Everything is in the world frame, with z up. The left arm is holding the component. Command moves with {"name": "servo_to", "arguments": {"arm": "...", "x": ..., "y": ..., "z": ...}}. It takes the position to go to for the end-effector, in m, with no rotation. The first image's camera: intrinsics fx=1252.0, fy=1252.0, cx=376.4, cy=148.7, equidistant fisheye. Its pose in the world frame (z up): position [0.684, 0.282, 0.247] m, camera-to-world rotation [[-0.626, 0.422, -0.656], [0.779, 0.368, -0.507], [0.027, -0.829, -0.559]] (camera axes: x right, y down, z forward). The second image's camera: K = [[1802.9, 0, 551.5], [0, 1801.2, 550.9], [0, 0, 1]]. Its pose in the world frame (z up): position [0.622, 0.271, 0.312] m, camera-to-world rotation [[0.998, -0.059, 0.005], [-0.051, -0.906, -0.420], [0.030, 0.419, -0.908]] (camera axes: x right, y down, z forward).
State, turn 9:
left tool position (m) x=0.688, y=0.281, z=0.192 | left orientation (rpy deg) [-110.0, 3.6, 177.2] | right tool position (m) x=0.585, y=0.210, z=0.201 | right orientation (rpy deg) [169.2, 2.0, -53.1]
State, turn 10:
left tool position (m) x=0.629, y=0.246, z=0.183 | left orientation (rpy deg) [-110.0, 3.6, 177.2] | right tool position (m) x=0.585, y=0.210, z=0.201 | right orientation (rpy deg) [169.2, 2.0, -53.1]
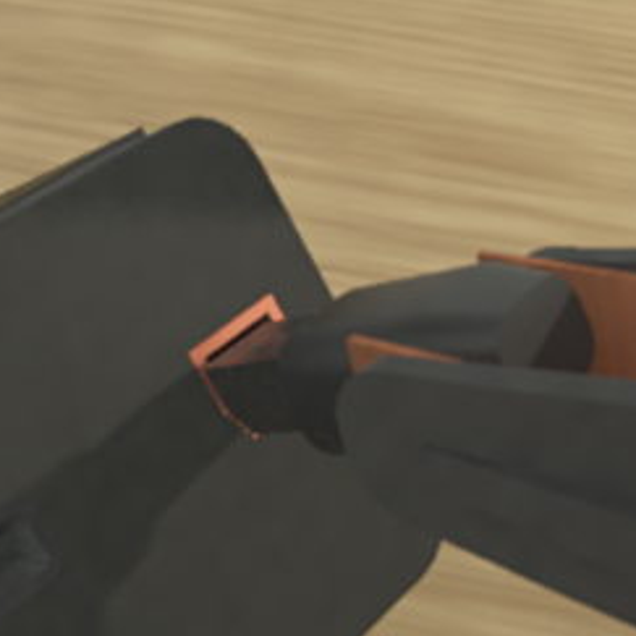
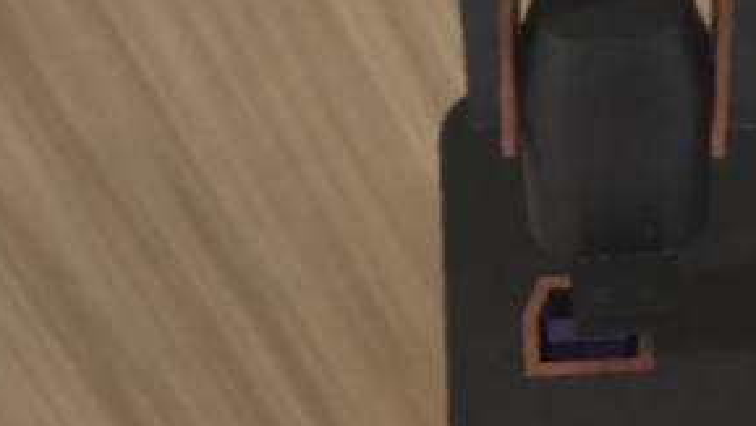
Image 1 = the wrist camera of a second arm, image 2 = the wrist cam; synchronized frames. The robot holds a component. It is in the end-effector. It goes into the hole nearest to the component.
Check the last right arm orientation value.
[169.2, 2.0, -53.1]
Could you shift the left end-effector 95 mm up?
{"name": "servo_to", "arguments": {"arm": "left", "x": 0.629, "y": 0.246, "z": 0.278}}
